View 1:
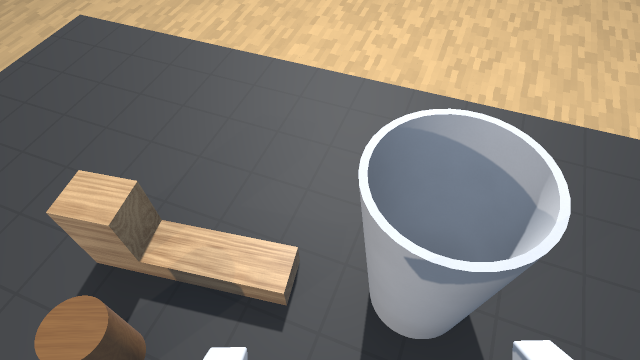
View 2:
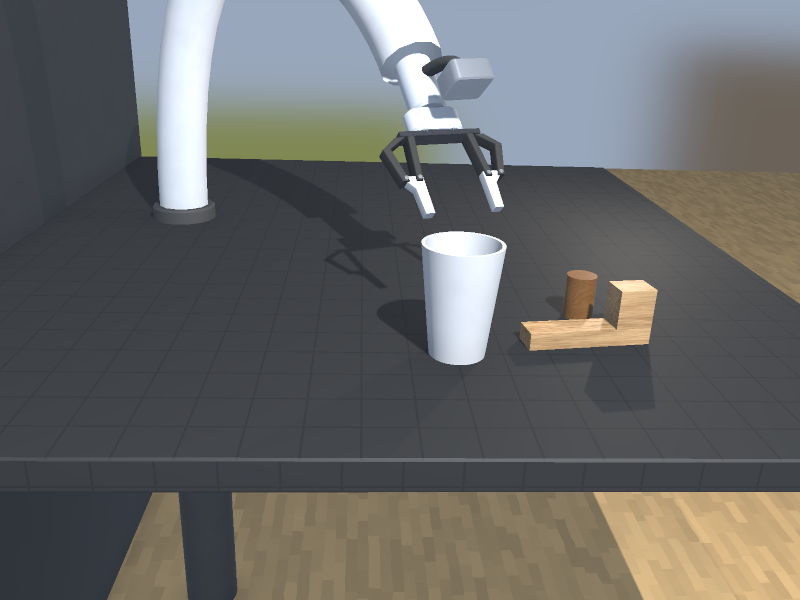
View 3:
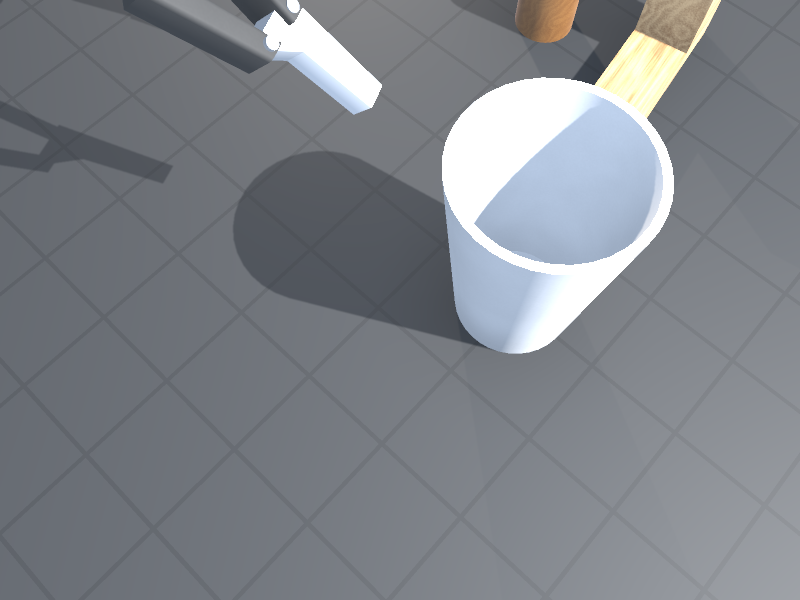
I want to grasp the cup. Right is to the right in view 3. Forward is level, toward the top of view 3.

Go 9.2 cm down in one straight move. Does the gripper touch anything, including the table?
No
